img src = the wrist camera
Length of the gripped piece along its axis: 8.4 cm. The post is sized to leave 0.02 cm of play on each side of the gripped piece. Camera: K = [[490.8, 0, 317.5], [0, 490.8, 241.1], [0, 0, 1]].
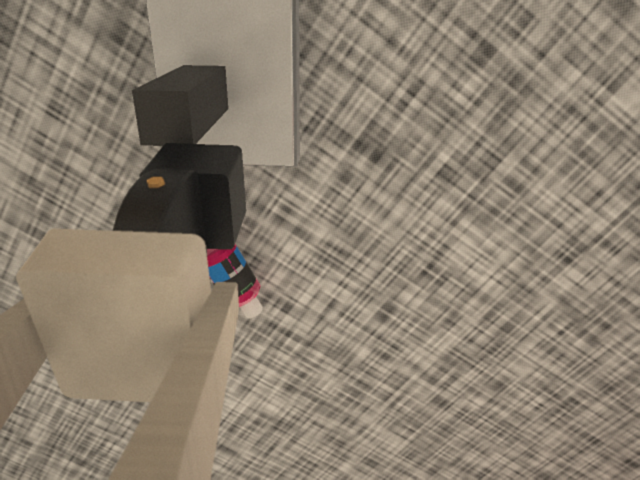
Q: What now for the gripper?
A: Tilt the gripped piece's back end 6° up in the image, pivoting on its leading end. Move the gripped piece 13 mm left and 22 mm up in the image. Then guide it straight on.
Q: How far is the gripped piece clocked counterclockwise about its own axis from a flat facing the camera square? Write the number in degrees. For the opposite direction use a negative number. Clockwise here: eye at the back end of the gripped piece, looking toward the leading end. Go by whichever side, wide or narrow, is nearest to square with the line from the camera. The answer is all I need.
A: 31
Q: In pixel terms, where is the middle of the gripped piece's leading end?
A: (206, 180)
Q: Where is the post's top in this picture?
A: (163, 119)
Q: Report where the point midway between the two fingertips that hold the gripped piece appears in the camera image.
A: (149, 290)
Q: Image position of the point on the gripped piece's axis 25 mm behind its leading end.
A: (187, 213)
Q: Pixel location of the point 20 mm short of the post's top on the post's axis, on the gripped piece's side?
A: (143, 134)
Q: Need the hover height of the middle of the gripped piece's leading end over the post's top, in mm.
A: 2
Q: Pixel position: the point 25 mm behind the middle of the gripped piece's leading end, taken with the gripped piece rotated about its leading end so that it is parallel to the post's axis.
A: (187, 207)
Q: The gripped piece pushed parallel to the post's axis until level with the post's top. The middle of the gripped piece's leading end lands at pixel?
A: (207, 178)
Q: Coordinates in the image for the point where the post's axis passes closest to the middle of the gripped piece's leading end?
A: (161, 120)
